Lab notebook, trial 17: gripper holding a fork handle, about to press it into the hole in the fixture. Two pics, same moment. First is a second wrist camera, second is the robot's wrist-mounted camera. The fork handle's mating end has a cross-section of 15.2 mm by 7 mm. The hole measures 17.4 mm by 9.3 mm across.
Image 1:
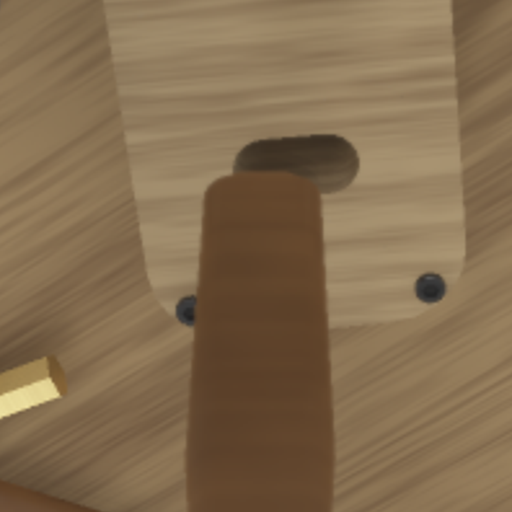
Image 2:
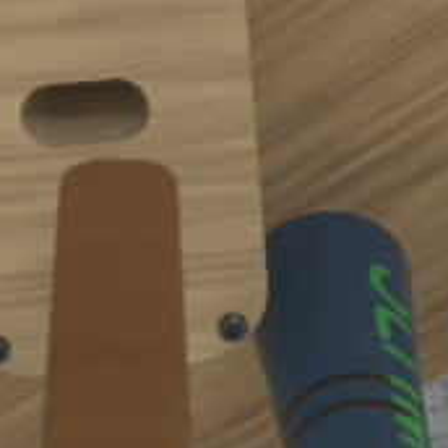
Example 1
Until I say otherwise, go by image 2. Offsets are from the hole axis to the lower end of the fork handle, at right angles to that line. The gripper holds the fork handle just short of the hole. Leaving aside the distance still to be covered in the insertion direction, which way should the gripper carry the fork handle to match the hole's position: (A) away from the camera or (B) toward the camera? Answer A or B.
B

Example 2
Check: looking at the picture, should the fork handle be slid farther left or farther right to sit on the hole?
Farther left

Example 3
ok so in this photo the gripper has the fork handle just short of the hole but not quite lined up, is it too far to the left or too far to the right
too far to the right

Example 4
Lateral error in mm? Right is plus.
5 mm

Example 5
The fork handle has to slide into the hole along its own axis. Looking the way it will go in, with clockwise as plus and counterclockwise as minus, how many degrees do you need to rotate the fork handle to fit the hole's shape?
-6°
